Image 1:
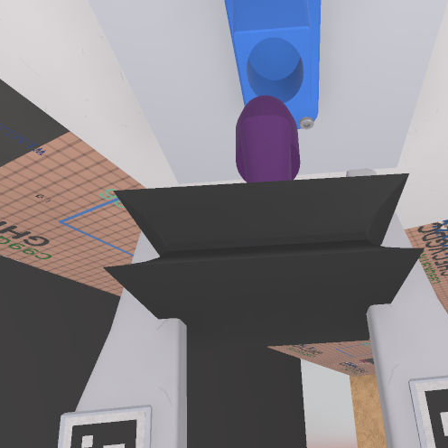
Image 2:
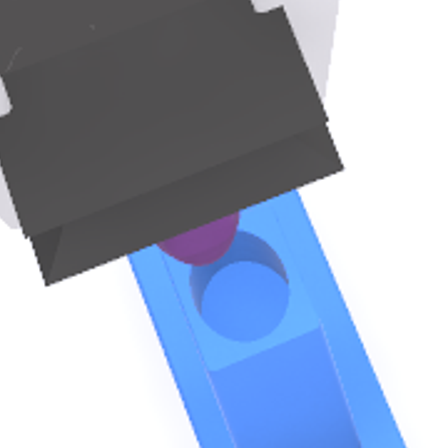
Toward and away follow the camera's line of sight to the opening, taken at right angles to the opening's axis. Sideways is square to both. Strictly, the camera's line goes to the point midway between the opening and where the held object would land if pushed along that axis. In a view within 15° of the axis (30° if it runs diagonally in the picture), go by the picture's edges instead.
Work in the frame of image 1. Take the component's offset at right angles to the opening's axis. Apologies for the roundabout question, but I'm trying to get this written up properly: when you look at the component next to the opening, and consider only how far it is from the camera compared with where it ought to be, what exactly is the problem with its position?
It's too close to the camera
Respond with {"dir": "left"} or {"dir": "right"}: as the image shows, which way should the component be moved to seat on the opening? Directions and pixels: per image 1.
{"dir": "right"}
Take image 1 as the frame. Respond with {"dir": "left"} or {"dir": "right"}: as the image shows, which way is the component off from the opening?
{"dir": "left"}
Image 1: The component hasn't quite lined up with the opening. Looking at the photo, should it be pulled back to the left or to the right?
It should be pulled back to the right.
